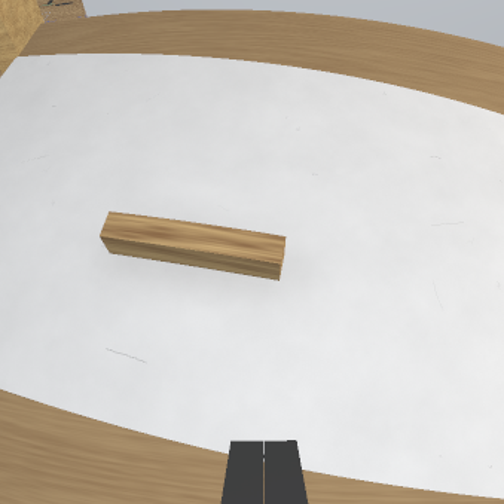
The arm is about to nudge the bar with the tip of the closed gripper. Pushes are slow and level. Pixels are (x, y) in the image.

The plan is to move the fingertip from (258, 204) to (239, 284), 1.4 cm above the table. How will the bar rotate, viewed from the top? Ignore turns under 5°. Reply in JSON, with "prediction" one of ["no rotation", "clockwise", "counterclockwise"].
{"prediction": "clockwise"}

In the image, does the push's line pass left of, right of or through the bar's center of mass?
Right of it

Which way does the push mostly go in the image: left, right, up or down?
down
